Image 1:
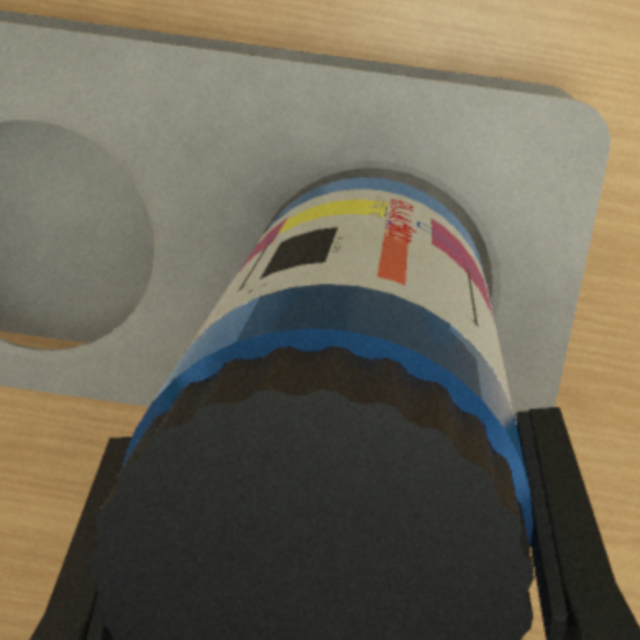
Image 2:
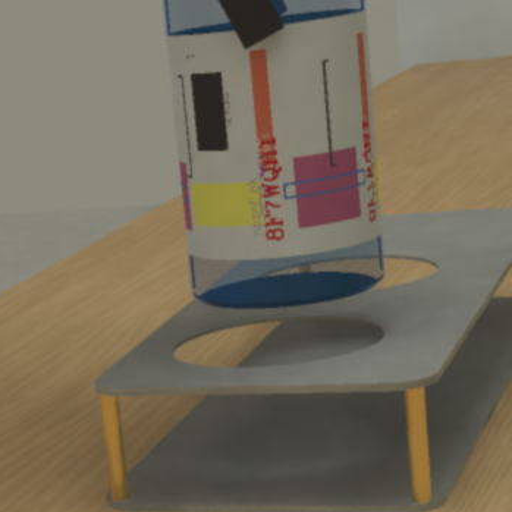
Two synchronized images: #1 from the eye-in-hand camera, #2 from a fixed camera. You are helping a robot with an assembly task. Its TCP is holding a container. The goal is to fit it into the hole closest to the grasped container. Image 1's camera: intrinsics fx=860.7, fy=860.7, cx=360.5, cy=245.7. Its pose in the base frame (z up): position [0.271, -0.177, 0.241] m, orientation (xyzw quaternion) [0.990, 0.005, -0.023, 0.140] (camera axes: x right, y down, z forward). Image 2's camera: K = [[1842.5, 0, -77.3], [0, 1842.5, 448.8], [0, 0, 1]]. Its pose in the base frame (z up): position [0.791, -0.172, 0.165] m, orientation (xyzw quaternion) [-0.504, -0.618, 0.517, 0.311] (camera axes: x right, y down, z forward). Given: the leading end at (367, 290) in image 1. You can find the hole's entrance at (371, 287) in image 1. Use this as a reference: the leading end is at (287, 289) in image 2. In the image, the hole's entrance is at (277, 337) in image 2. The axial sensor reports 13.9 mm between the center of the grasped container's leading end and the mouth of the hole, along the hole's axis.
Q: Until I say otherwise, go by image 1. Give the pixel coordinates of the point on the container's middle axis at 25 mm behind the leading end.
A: (359, 329)
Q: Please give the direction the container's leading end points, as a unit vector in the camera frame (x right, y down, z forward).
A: [0.07, -0.28, 0.96]
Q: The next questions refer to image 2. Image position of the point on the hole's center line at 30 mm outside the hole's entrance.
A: (268, 236)
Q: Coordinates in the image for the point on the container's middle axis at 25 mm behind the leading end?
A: (280, 203)
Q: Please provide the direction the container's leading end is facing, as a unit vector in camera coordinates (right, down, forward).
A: [0.13, 0.96, 0.25]
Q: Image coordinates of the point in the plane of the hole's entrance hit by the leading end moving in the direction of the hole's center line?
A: (291, 336)
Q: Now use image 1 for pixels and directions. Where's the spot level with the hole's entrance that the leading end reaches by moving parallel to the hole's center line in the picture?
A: (369, 271)
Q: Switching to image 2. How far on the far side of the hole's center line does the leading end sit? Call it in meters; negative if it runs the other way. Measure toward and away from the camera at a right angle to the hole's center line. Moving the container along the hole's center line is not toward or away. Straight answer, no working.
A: -0.0001
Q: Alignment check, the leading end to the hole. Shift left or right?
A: left
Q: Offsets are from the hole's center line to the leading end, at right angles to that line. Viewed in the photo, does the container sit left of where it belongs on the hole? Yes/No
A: No
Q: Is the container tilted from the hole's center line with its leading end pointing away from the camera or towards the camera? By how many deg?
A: 1° towards
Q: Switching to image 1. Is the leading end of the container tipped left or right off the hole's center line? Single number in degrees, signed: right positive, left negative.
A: 1
